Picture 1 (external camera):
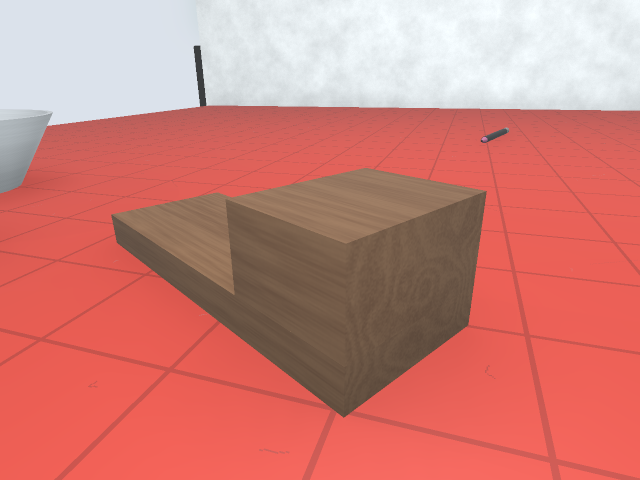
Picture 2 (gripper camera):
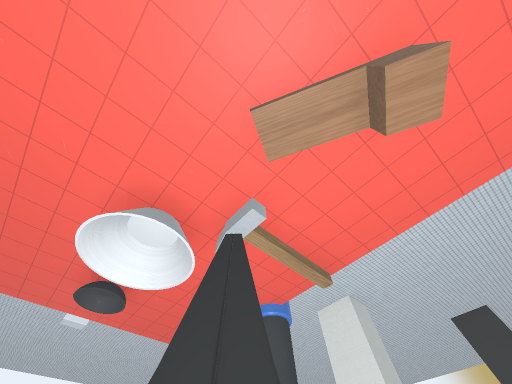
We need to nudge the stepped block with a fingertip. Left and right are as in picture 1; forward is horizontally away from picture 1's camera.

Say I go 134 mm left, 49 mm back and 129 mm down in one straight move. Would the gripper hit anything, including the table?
No
